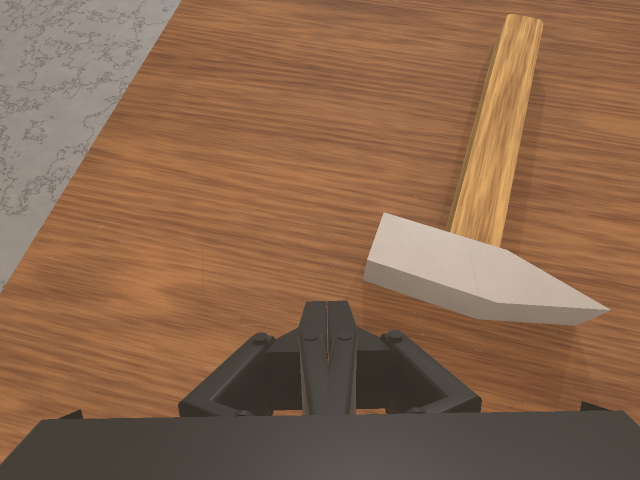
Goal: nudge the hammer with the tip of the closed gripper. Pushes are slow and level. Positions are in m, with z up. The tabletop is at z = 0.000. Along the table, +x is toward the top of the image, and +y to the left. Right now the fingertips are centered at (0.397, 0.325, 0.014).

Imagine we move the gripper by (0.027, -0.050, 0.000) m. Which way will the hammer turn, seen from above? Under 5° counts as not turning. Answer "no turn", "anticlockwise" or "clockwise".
clockwise

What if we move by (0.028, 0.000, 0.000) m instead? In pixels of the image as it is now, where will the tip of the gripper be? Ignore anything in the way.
(326, 259)
